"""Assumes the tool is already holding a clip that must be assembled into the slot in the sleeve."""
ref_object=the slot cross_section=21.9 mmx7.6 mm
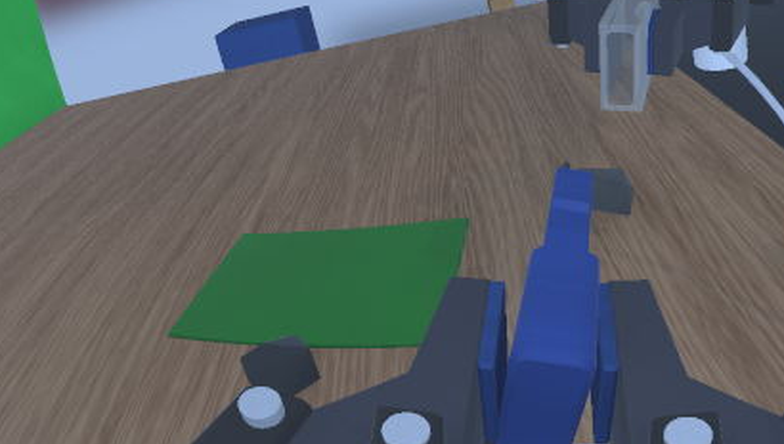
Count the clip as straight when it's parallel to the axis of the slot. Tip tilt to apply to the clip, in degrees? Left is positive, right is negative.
-8°
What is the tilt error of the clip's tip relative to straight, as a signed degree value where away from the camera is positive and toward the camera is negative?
+8°
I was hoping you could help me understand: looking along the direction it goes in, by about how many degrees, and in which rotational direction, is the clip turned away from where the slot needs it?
10° clockwise
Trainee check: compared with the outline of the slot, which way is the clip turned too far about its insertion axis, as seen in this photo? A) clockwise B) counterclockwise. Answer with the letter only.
A
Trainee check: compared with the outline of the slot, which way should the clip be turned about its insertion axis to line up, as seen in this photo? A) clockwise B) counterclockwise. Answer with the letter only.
B
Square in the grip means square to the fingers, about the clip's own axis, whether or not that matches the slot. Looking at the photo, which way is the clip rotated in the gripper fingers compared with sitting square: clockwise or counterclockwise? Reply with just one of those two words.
clockwise
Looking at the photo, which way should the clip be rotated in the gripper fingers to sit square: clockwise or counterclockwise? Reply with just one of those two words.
counterclockwise
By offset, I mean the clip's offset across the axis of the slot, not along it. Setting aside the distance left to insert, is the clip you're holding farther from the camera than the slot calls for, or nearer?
Farther
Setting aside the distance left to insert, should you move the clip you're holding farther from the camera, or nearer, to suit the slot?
Nearer
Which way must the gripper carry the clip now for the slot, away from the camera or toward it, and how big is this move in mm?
Toward the camera, 1.9 mm.
